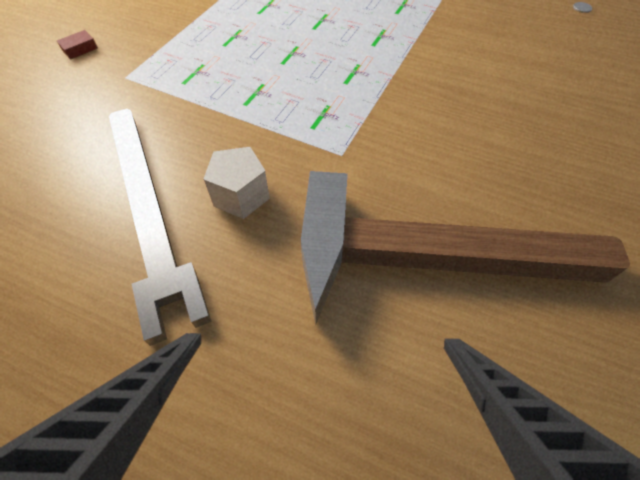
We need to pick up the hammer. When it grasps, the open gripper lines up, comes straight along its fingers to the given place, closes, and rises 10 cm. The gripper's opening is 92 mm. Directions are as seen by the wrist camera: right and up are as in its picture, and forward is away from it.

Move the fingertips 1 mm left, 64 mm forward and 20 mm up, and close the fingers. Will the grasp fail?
Yes.

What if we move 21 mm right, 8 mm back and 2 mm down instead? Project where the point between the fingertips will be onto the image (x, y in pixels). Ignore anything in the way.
(381, 353)

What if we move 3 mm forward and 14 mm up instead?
(321, 302)
